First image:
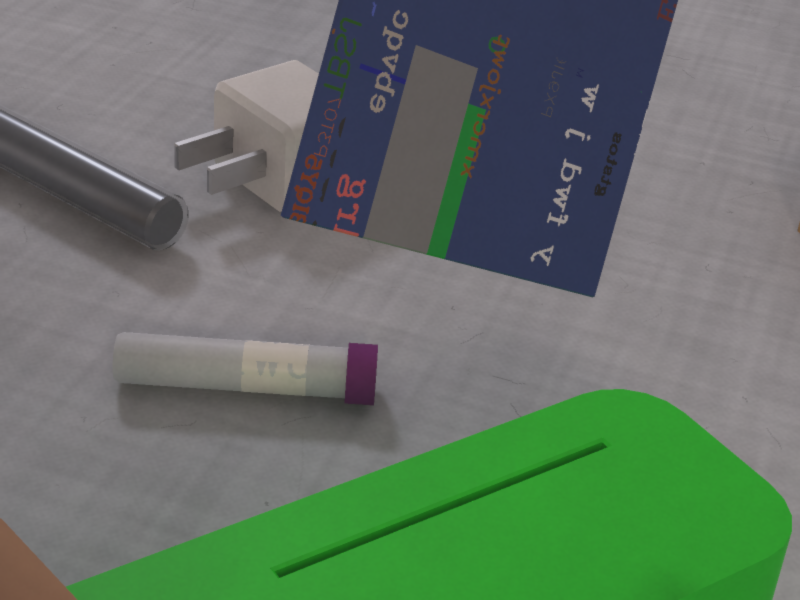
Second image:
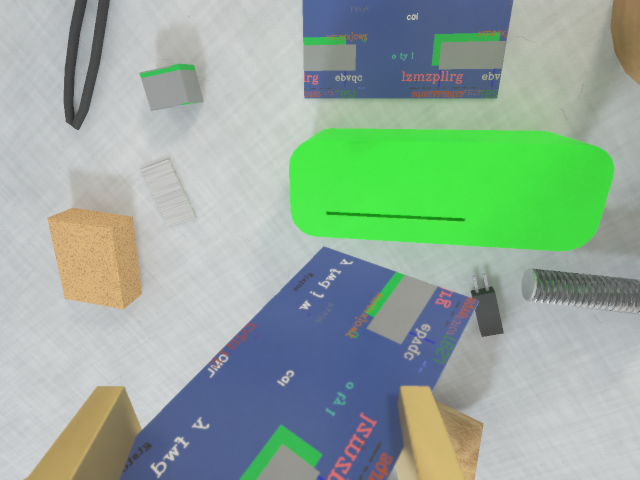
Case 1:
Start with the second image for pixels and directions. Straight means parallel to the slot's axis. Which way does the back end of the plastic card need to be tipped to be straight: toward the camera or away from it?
The back end needs to be tipped toward the camera.

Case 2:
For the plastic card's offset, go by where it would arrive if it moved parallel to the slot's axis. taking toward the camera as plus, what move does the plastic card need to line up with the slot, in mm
+6 mm

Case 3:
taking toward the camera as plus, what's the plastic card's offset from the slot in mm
-6 mm

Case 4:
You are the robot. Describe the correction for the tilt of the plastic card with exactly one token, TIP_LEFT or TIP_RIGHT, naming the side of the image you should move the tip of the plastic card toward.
TIP_LEFT

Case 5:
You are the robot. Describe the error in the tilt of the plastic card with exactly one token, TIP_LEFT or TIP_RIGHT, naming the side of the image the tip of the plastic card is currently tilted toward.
TIP_RIGHT

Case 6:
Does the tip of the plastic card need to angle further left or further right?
Further left

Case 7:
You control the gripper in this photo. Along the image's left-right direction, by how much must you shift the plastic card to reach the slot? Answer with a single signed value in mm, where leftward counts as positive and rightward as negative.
-1 mm
